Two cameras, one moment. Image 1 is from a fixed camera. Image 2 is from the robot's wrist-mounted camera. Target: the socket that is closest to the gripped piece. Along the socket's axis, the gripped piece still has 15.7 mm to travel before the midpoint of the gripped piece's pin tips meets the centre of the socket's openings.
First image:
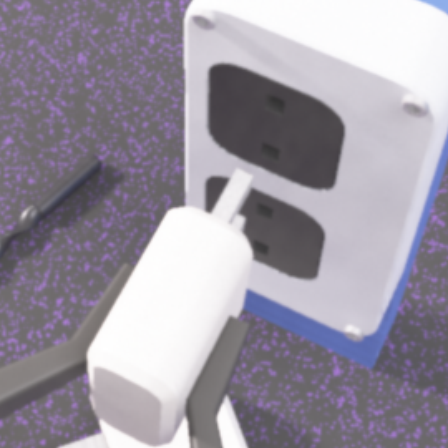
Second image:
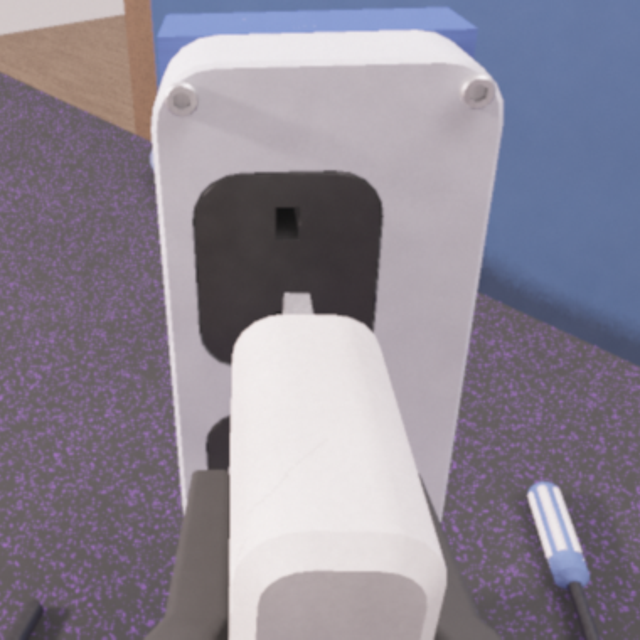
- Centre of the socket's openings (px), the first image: (272, 129)
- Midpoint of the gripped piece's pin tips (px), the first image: (241, 198)
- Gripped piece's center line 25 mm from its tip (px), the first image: (191, 288)
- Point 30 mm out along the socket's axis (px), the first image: (215, 235)
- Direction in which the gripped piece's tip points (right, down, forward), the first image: [0.46, -0.75, 0.48]
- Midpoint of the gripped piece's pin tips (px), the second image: (291, 362)
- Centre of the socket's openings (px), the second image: (287, 277)
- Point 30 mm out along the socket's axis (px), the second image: (300, 382)
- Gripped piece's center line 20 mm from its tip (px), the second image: (301, 447)
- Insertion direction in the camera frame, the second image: [0.00, -0.47, 0.88]
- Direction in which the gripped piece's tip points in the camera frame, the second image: [0.00, -0.46, 0.89]
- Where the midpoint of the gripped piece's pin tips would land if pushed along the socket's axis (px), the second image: (285, 310)
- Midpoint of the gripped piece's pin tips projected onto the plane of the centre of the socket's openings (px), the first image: (270, 145)
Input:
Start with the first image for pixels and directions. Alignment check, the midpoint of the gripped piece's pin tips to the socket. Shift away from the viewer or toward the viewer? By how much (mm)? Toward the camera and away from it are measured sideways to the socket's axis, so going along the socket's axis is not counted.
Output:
Toward, 7.4 mm
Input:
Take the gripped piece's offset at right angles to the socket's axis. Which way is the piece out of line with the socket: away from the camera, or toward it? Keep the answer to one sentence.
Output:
It is out of line away from the camera.
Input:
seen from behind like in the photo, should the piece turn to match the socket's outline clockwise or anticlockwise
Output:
anticlockwise
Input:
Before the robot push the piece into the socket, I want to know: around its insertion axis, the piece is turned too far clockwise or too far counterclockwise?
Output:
Too far clockwise
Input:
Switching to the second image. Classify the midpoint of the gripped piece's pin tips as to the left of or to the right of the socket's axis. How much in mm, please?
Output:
Left, 1.0 mm
